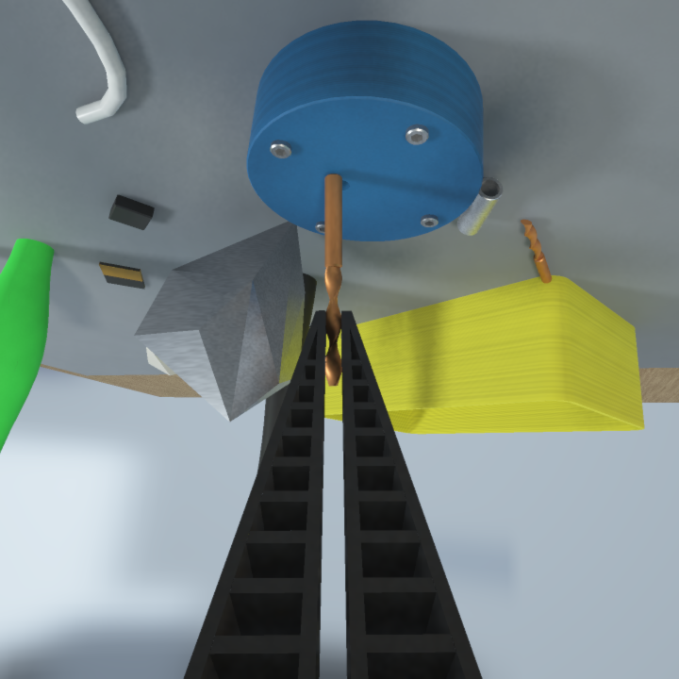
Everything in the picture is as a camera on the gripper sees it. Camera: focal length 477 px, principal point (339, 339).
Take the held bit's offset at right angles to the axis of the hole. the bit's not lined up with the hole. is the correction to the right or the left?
to the right
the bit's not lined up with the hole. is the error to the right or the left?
to the left
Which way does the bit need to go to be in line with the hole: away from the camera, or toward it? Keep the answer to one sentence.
It needs to go away from the camera.
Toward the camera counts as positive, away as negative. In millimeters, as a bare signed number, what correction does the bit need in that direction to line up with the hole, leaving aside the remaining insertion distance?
-6.6
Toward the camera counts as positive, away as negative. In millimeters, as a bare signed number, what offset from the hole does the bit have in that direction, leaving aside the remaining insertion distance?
6.6
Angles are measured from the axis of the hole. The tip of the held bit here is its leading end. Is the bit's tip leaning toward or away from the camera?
It's leaning toward the camera.
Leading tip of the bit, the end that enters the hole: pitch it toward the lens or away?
Away
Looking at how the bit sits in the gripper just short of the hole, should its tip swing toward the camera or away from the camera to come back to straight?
Its tip should swing 9° away from the camera.
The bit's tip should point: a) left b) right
b
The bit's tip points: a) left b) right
a
